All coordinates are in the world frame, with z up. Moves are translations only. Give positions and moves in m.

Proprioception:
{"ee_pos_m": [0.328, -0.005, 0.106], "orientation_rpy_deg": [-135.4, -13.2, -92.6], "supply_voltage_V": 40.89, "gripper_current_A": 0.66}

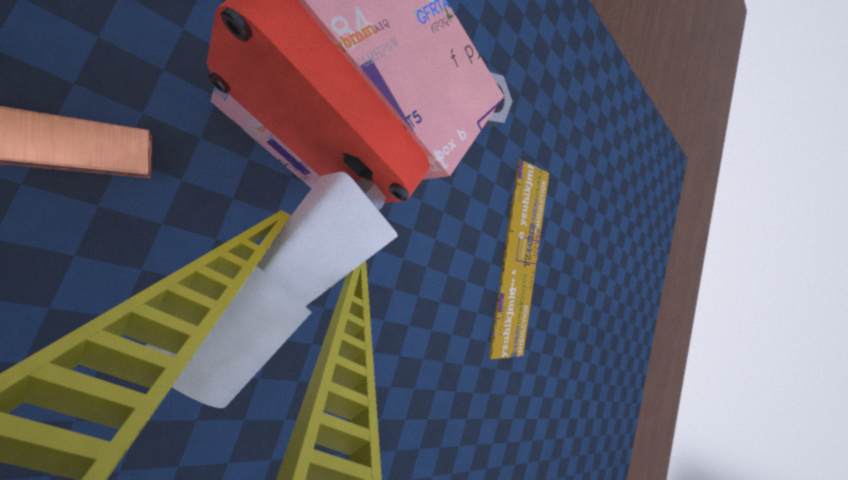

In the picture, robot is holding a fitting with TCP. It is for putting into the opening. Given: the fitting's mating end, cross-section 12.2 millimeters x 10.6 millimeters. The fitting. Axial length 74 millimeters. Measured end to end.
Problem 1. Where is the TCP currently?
[0.328, -0.005, 0.106]

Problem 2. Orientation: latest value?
[-135.4, -13.2, -92.6]
